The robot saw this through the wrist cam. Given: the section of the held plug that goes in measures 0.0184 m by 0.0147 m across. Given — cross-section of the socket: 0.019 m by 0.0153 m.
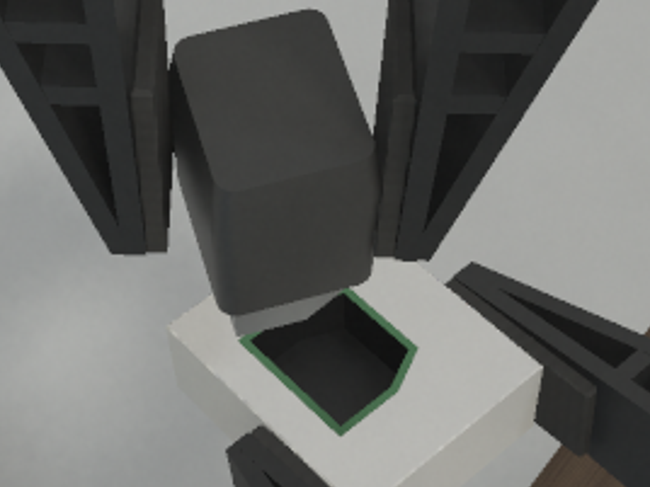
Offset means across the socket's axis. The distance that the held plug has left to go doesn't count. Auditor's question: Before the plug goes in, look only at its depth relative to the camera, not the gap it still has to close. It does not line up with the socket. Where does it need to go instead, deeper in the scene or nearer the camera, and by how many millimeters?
Deeper in the scene, 2 mm
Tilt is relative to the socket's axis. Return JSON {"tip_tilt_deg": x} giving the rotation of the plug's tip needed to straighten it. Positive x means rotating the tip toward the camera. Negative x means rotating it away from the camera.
{"tip_tilt_deg": 8}
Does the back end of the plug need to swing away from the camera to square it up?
Yes
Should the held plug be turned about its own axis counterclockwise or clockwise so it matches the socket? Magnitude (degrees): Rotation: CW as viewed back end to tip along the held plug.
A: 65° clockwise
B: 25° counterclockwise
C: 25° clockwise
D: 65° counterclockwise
B
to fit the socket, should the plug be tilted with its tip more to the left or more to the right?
right
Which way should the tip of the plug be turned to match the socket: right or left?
Right
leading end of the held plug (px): x=273, y=259
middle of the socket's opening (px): x=335, y=351
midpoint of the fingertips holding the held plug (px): x=271, y=202
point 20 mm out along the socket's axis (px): x=332, y=263
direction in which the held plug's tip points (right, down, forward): [0.00, 0.44, 0.90]
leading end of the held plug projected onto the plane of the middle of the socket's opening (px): x=283, y=367
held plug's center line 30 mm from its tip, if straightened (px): x=257, y=88
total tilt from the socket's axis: 9°
